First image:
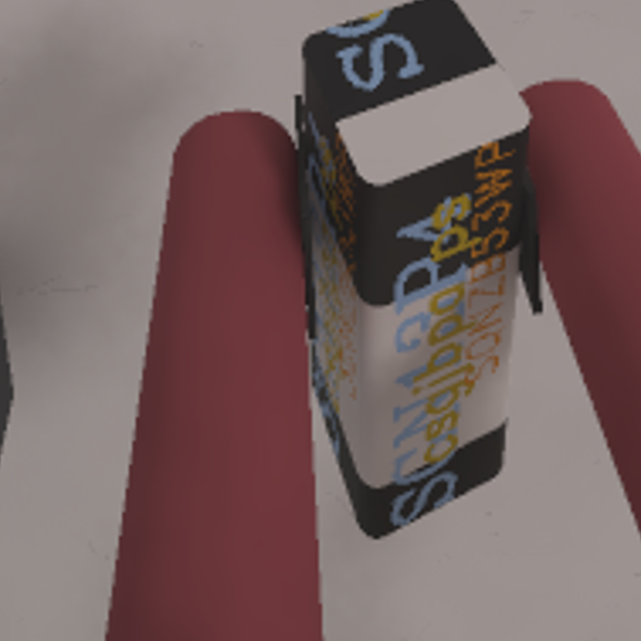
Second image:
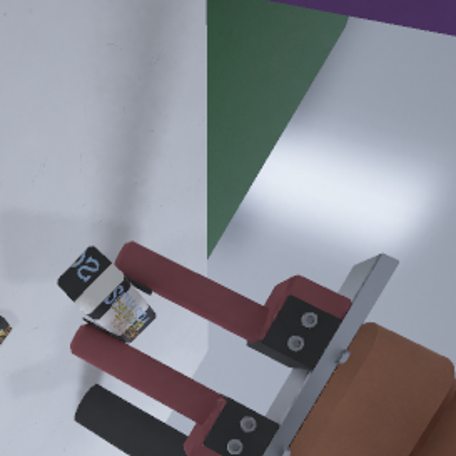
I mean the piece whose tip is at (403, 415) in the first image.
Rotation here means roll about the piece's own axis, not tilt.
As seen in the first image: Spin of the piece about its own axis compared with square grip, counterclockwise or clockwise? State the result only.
Counterclockwise

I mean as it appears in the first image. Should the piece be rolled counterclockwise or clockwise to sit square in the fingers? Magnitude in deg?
Clockwise, 17 deg
